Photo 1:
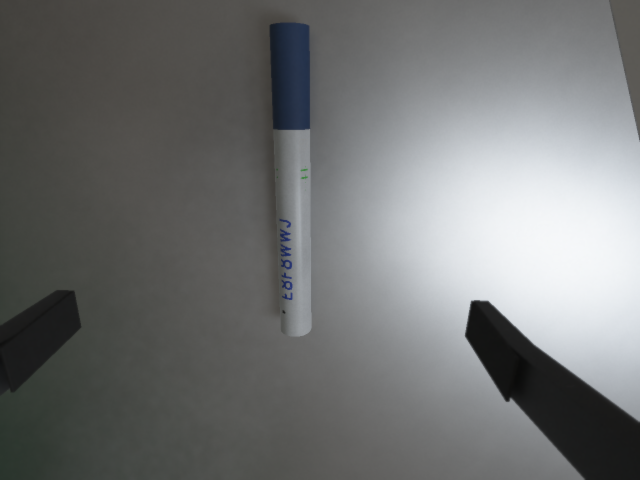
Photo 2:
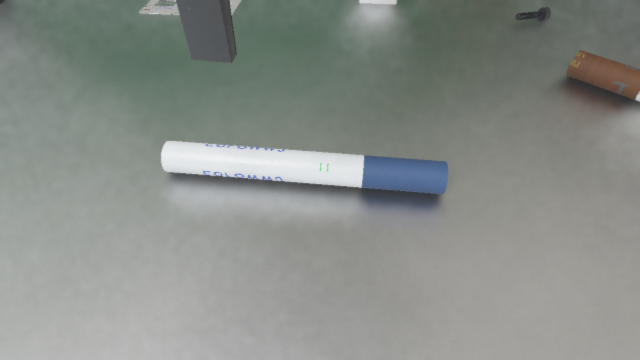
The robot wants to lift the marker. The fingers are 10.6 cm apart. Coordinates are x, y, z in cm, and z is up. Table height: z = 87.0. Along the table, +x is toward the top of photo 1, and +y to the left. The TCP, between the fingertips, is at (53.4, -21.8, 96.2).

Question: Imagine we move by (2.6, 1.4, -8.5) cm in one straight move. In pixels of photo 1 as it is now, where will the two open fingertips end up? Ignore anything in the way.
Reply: (141, 165) and (376, 172)

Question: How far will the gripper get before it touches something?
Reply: All the way

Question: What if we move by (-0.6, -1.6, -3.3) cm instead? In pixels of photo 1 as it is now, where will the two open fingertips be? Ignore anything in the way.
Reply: (179, 276) and (475, 284)

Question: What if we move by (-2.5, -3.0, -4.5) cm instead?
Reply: (231, 308) and (495, 314)
